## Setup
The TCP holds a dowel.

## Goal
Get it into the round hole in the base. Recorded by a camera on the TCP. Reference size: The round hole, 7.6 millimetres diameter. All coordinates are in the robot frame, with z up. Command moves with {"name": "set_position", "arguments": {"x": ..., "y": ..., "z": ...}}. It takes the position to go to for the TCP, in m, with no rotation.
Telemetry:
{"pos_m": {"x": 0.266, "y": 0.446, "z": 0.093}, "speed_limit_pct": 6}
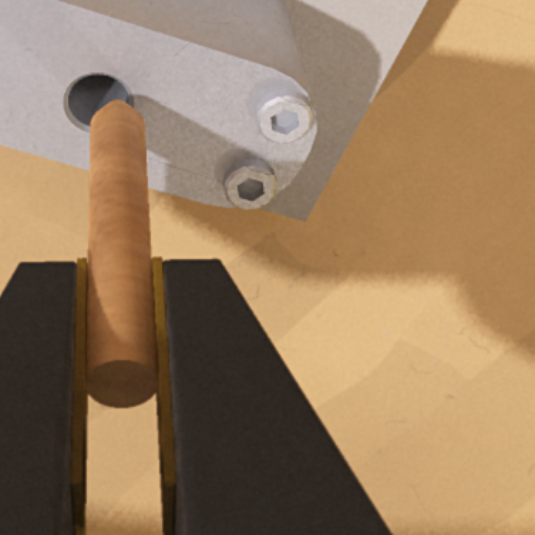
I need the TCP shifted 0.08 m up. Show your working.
Now at {"x": 0.266, "y": 0.446, "z": 0.093}
Move by {"x": 0.000, "y": 0.000, "z": 0.080}
x: 0.266 + 0.000 = 0.266
y: 0.446 + 0.000 = 0.446
z: 0.093 + 0.080 = 0.173
Answer: {"name": "set_position", "arguments": {"x": 0.266, "y": 0.446, "z": 0.173}}

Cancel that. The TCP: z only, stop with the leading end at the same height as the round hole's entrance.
{"name": "set_position", "arguments": {"x": 0.266, "y": 0.446, "z": 0.093}}
